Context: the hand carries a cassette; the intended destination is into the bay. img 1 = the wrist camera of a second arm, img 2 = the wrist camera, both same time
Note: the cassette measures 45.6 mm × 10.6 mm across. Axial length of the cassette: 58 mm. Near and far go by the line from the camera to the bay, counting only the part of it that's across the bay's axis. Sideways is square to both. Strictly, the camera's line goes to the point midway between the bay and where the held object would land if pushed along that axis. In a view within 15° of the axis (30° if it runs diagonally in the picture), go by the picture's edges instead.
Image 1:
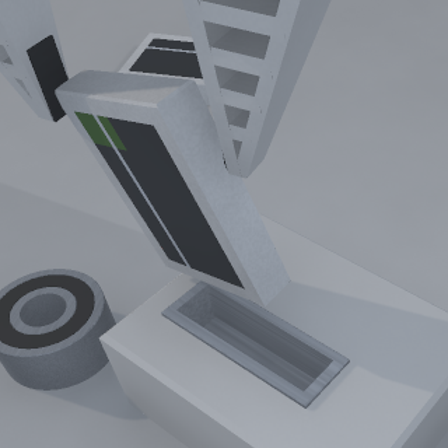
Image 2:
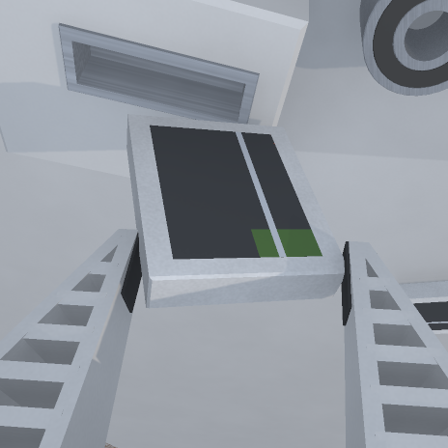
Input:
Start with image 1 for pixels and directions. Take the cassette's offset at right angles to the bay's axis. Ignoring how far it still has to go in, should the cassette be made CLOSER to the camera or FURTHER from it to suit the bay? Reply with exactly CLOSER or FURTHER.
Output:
CLOSER
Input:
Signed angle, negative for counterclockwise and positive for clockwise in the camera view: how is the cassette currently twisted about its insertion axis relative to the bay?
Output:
2°
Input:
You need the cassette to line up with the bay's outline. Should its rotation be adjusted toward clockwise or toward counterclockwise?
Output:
It should be adjusted toward counterclockwise.
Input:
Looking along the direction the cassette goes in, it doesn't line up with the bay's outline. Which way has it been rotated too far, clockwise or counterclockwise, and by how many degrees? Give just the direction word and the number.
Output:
clockwise 2
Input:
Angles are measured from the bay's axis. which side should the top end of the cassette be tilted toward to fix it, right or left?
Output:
right
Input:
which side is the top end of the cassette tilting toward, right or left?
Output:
left
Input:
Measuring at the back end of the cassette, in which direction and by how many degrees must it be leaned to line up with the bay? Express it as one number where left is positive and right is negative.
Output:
-16°
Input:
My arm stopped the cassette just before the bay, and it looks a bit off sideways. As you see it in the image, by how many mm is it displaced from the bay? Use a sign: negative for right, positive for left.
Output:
+4.5 mm
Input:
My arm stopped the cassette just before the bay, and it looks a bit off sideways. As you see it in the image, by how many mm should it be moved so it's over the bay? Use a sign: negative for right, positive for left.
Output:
-4.5 mm
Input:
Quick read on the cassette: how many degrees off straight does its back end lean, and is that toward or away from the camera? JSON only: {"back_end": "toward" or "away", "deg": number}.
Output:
{"back_end": "away", "deg": 9}
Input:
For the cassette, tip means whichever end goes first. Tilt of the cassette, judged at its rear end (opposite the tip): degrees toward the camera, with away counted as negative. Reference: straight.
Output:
-9°
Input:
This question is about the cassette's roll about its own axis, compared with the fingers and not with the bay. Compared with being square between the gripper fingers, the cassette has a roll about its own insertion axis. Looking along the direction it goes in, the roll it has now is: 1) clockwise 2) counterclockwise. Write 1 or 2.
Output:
1
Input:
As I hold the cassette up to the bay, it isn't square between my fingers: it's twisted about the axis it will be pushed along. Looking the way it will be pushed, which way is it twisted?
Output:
Clockwise
